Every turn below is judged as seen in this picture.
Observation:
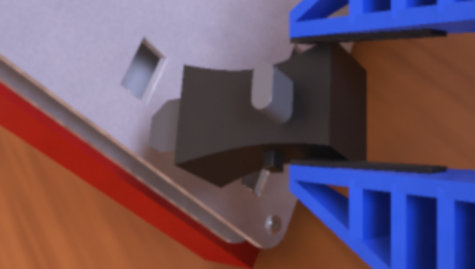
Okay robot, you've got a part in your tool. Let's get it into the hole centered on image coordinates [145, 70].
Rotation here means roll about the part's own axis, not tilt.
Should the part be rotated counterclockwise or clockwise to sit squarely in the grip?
counterclockwise
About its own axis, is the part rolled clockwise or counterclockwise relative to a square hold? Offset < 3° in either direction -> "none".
clockwise
